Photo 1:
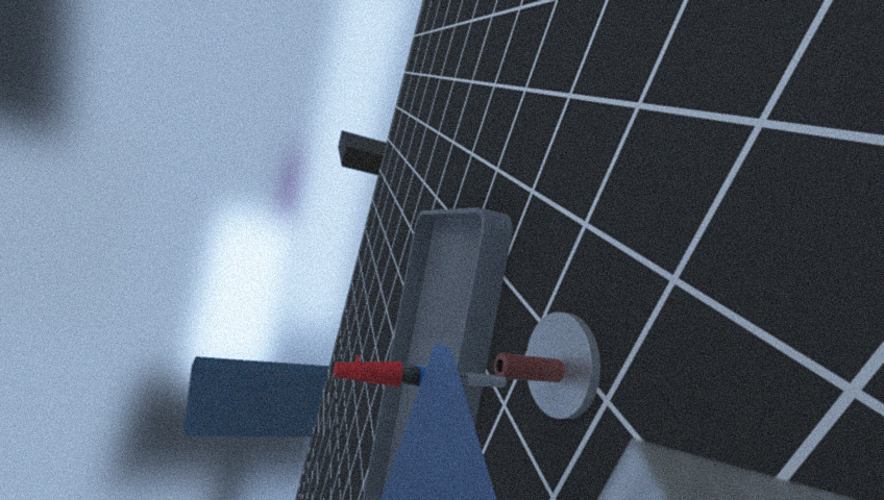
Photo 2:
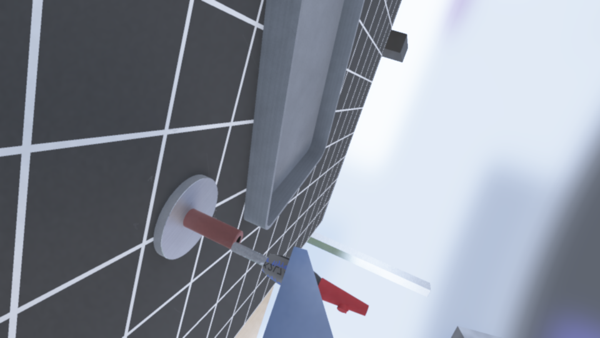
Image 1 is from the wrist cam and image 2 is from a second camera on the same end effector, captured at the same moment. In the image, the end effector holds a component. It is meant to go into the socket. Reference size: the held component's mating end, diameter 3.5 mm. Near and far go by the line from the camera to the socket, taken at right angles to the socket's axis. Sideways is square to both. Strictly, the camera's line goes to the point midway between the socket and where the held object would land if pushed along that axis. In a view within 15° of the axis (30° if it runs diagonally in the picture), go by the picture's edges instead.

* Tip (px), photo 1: [503, 381]
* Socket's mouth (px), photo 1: [499, 365]
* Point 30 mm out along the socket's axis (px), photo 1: [412, 358]
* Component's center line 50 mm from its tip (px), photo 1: [341, 370]
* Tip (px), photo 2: [233, 246]
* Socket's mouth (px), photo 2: [238, 240]
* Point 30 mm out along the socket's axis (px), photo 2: [309, 274]
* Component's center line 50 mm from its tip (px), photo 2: [362, 308]
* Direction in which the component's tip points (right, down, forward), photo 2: [-0.90, -0.36, 0.23]
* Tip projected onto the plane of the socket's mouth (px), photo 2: [230, 244]
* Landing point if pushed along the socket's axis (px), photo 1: [506, 381]

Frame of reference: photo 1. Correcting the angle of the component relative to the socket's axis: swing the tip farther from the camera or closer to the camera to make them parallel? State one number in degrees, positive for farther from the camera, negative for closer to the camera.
0

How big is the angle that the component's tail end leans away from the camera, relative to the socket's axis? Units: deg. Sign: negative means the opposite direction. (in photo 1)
0

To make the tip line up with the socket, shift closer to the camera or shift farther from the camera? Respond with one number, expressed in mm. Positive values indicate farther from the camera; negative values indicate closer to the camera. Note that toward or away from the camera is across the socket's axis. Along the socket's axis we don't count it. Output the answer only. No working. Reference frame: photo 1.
+4
